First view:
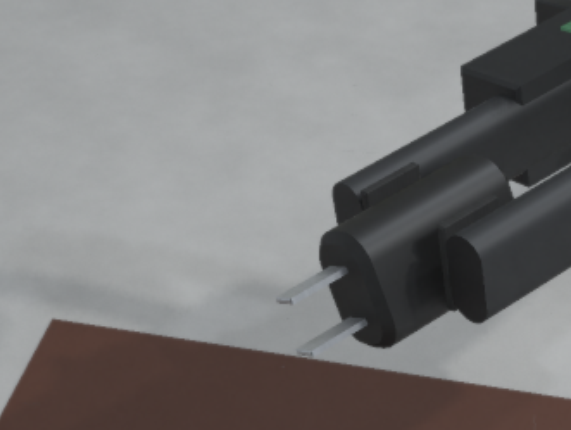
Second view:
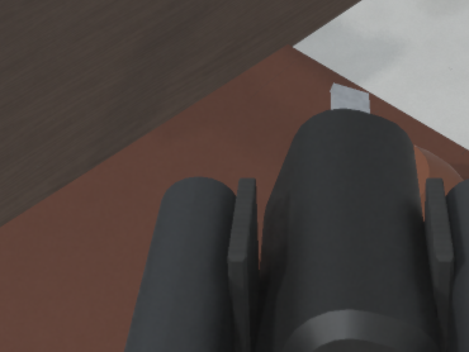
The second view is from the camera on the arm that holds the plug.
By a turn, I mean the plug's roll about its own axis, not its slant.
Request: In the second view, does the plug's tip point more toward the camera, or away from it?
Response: Away
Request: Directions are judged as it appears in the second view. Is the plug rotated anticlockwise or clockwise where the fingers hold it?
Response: Clockwise
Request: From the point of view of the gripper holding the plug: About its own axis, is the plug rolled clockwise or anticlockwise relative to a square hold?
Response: Clockwise
